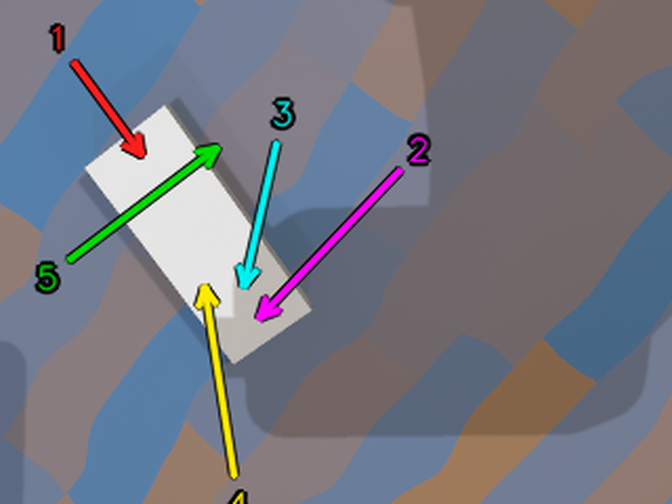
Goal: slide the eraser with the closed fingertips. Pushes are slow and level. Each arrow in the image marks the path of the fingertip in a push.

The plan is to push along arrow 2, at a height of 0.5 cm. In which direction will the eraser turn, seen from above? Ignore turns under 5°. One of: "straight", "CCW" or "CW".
CW
